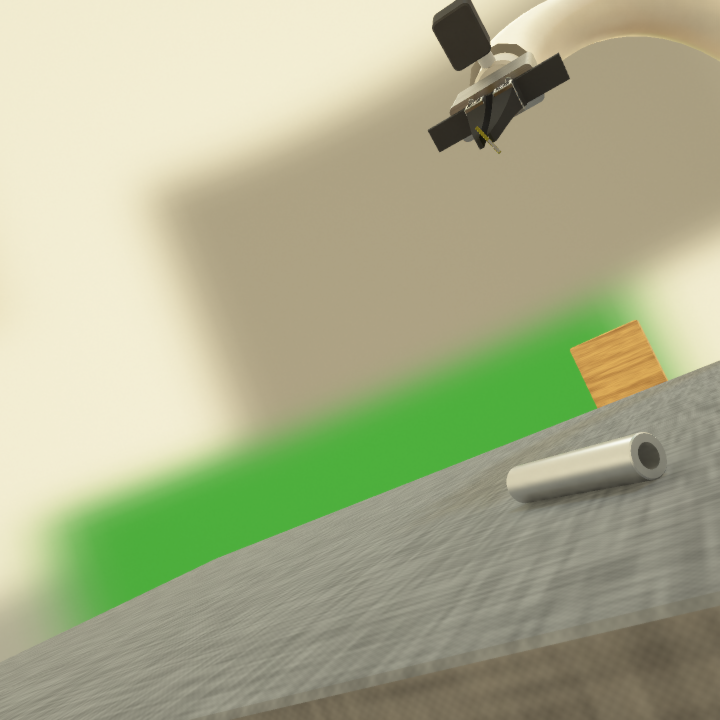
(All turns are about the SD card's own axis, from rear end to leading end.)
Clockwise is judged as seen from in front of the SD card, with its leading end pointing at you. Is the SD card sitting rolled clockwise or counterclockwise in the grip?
counterclockwise
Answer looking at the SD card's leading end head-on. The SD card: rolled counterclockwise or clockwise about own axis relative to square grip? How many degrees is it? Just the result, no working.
18° counterclockwise
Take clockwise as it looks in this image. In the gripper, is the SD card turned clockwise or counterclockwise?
counterclockwise
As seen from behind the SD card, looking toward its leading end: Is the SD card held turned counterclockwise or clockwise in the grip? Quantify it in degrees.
18° clockwise
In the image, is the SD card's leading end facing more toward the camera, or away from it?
toward
